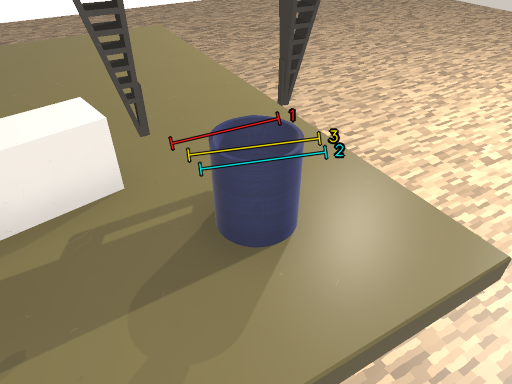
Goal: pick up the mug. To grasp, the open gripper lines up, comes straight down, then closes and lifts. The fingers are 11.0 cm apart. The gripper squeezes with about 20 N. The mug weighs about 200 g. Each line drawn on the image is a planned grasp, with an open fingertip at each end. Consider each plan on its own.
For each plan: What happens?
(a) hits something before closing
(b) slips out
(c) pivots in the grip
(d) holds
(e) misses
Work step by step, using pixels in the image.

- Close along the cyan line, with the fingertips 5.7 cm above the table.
Open fingertips: (200, 169) and (325, 152)
Way in: clear.
The fingers overlap it by 2.7 cm from their tips.
Width at the pads: 7.3 cm
Once gripped, the pads press on it about 10° from head-on.
Weight: about 200 g
Center of mass: (256, 182), 0.1 cm horizontally from the middle of where it's gripped
The pads can hold that.
Answer: d

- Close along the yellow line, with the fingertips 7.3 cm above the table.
Open fingertips: (188, 155) and (319, 138)
Way in: clear.
The fingers overlap it by 1.2 cm from their tips.
Width at the pads: 7.4 cm
Once gripped, the pads press on it about 10° from head-on.
Weight: about 200 g
Center of mass: (256, 182), 0.4 cm horizontally from the middle of where it's gripped
The pads can hold that.
Answer: d
